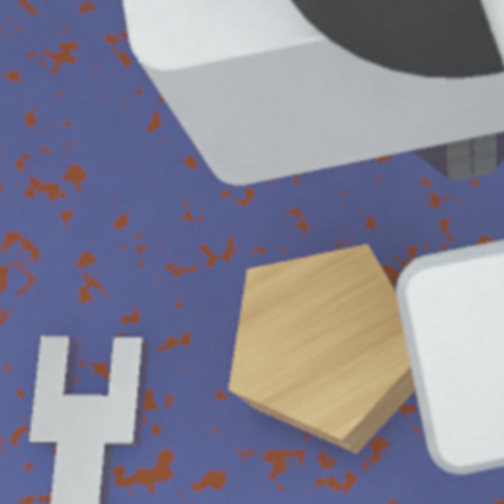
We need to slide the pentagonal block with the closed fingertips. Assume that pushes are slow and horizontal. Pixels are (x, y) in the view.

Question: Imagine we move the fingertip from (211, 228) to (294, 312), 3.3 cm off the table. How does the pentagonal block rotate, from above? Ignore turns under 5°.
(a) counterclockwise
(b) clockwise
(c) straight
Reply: c
